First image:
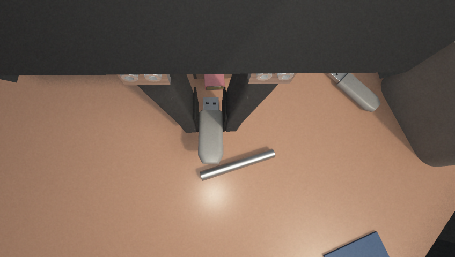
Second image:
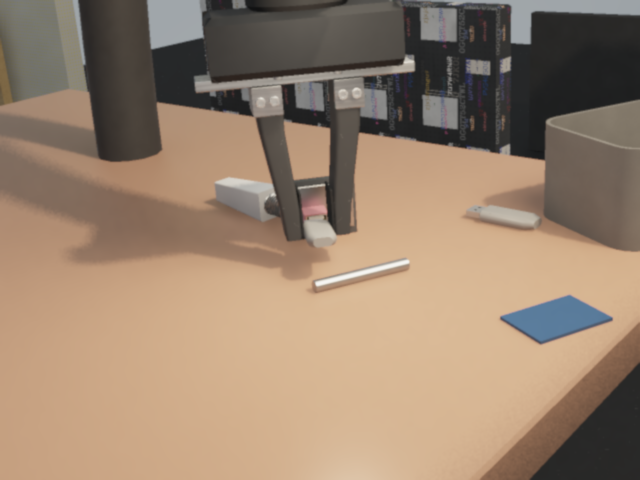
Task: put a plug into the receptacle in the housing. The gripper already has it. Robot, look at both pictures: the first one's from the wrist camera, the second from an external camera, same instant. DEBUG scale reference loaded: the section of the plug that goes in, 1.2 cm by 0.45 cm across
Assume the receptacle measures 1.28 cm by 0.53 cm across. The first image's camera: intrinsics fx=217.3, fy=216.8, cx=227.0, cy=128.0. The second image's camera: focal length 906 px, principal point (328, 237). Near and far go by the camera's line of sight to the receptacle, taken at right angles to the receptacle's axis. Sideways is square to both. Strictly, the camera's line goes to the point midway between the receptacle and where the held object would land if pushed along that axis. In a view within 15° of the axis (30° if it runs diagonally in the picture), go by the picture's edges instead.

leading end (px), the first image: (210, 98)
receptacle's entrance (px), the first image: (214, 88)
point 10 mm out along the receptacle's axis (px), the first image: (215, 99)
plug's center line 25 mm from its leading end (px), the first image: (210, 128)
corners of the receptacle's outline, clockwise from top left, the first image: (206, 86), (223, 86), (222, 89), (206, 89)
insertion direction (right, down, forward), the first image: [-0.07, -0.96, 0.25]
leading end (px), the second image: (313, 222)
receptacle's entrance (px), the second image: (316, 219)
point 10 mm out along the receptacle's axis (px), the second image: (319, 225)
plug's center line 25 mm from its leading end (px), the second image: (318, 231)
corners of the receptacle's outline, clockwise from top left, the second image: (306, 217), (326, 214), (326, 222), (307, 225)
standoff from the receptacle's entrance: 9.6 mm
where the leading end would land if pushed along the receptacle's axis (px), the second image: (311, 217)
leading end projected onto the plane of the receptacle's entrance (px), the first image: (210, 87)
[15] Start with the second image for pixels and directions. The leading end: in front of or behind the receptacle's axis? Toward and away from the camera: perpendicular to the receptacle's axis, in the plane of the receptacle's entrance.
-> in front
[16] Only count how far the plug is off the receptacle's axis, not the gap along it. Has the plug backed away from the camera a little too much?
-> No
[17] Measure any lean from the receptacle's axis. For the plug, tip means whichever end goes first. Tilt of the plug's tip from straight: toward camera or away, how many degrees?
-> Away, 8°
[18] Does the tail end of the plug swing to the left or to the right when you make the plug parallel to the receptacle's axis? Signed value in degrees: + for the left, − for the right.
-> 0
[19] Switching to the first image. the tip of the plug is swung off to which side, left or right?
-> right
